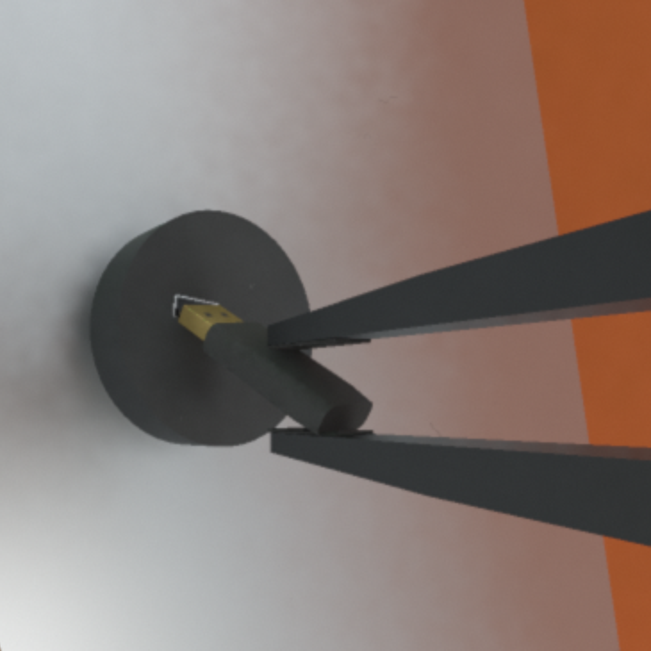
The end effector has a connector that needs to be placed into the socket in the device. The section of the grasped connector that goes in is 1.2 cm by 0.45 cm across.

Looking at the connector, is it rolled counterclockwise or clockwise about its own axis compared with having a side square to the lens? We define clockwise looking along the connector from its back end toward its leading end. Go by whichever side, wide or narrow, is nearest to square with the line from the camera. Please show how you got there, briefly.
Across its leading end, its midline runs from (196, 321) to (201, 304)
Square to the camera, that would run from (193, 320) to (204, 305)
So it's rolled about 25° counterclockwise
Answer: counterclockwise
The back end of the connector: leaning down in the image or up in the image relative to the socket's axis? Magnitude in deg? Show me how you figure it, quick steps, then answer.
Leading end at (199, 313)
30 mm back along its center line: (286, 375)
If it were straight, that would be at (282, 292)
The difference has a component of 83.1 px down in the image
At about 4.86 px/mm, that's 83.1 / 4.86 = 17.1 mm
Its back end leans asin(17.1 / 30) = 35° that way, so its leading end points up in the image
Answer: down, 35 deg
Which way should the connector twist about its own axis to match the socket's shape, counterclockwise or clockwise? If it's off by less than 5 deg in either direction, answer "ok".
clockwise
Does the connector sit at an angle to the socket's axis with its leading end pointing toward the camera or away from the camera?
toward
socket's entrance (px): (197, 310)
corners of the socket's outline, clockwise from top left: (175, 296), (218, 305), (217, 324), (174, 316)
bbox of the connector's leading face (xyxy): [177, 304, 219, 321]
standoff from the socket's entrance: 2.1 mm
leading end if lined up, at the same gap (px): (201, 309)
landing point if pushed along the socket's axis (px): (194, 314)
